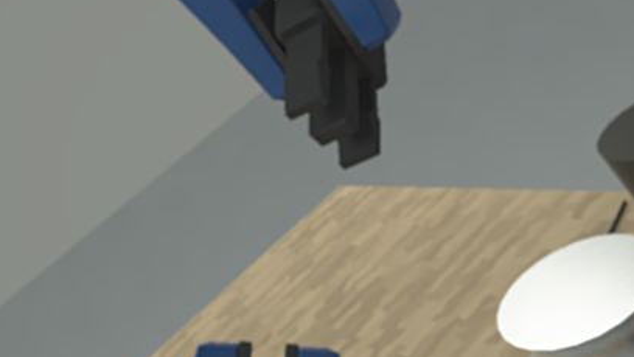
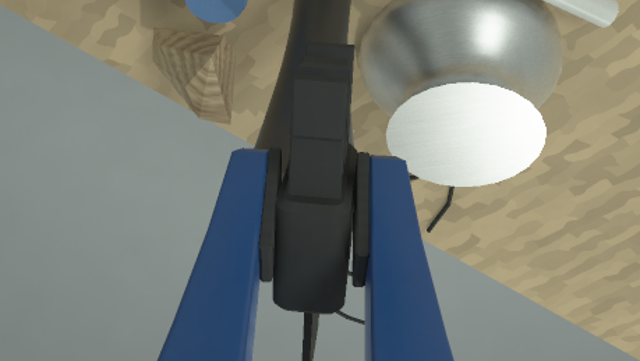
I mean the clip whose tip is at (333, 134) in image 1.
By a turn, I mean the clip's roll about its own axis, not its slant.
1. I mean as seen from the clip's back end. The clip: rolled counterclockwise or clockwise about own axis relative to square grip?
counterclockwise
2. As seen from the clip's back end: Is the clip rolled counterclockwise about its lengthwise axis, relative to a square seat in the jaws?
yes
